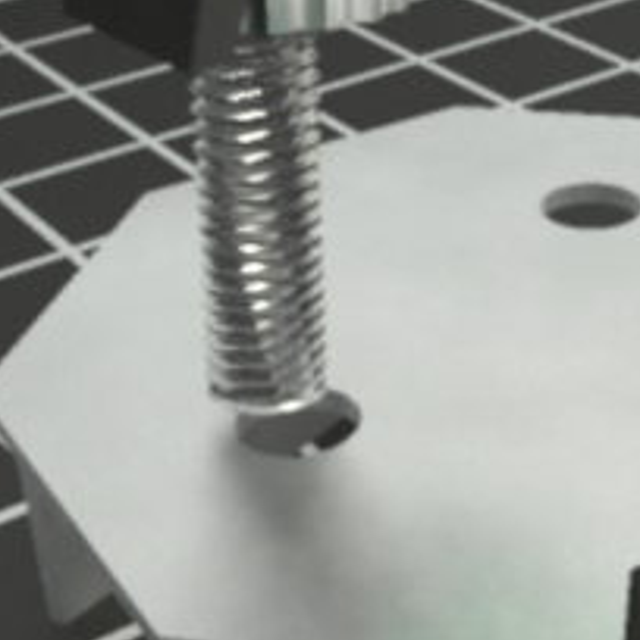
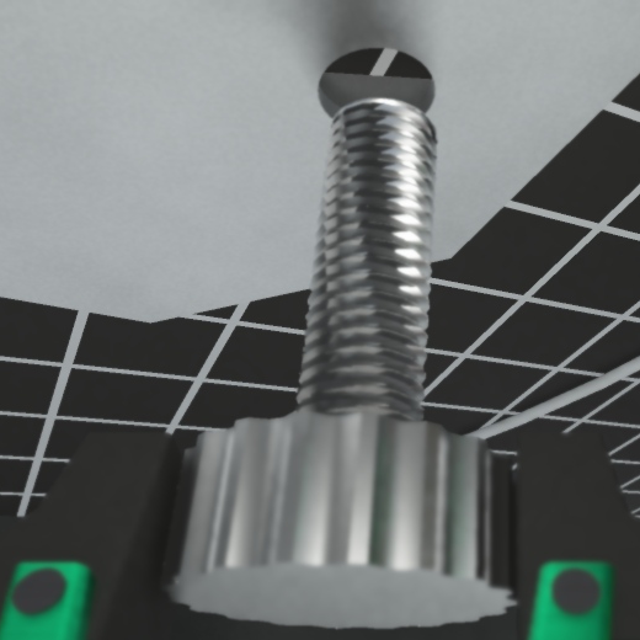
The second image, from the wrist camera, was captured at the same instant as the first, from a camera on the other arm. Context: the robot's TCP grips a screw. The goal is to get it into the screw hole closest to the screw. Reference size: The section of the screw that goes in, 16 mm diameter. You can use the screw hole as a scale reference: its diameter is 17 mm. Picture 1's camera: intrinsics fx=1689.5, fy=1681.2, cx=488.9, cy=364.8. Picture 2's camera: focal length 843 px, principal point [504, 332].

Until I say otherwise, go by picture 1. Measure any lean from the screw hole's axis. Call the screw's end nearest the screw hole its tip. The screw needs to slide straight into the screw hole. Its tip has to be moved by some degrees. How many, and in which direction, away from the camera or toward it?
7 degrees, away from the camera.
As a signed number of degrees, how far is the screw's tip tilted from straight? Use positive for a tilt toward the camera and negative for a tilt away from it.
+7°
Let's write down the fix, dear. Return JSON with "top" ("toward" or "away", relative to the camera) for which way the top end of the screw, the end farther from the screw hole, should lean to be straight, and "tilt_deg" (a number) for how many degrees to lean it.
{"top": "toward", "tilt_deg": 7}
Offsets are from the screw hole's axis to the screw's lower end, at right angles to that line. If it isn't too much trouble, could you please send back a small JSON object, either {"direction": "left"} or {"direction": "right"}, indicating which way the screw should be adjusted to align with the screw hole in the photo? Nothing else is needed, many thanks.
{"direction": "right"}
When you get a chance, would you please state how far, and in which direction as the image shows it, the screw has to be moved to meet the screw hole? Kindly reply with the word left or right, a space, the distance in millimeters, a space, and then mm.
right 3.6 mm
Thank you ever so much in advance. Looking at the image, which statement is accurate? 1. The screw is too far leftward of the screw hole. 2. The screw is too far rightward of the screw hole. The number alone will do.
1
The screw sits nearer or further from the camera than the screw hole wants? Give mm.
Further, 1.9 mm.
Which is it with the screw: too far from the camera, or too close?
Too far from the camera, 1.9 mm.
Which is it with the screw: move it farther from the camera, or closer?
Move it closer to the camera, 1.9 mm.
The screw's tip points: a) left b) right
a
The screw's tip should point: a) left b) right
b
